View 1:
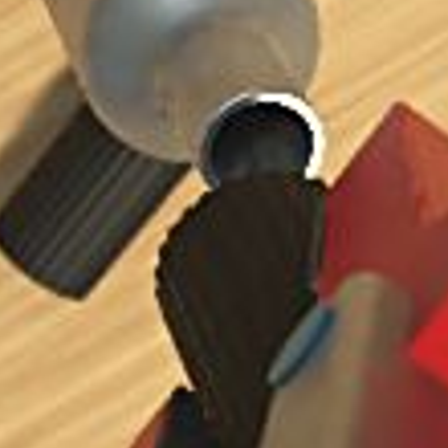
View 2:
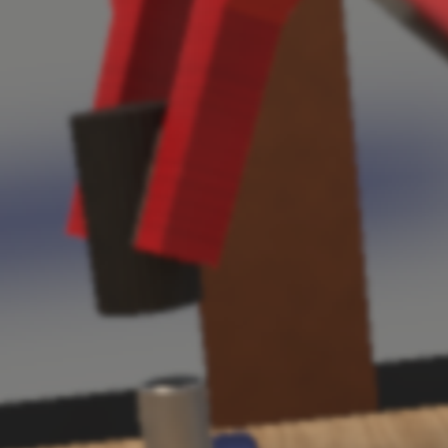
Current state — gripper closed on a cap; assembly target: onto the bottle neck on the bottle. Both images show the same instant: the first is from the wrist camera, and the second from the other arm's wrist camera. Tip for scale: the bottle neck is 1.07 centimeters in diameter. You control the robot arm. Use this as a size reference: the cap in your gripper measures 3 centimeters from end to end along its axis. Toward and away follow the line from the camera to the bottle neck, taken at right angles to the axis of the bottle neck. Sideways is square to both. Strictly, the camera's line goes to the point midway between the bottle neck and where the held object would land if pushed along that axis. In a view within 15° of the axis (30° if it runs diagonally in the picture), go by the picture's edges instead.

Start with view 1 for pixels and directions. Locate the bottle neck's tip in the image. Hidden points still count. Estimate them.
(262, 151)
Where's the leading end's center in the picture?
(262, 267)
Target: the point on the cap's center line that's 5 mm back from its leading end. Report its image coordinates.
(280, 301)
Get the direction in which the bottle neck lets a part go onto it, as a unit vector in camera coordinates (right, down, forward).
[-0.32, -0.52, 0.79]
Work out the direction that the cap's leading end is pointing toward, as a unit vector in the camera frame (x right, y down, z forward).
[-0.32, -0.54, 0.78]
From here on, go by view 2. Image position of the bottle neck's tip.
(170, 382)
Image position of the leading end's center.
(150, 305)
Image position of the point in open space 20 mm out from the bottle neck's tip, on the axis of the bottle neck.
(156, 254)
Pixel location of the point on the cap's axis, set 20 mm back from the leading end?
(133, 176)
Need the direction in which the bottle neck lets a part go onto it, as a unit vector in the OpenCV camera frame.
[0.11, 0.95, 0.28]
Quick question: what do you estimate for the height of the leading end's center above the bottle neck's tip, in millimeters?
11.5
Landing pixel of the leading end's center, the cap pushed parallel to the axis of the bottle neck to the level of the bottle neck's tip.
(158, 377)
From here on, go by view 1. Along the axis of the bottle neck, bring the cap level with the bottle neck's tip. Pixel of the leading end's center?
(225, 197)
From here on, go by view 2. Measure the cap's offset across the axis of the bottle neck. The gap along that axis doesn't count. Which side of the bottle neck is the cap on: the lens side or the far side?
the far side
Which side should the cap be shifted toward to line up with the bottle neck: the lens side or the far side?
the lens side
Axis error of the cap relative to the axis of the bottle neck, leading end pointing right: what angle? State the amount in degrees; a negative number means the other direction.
1
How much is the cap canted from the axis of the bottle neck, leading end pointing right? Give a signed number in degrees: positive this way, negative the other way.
1
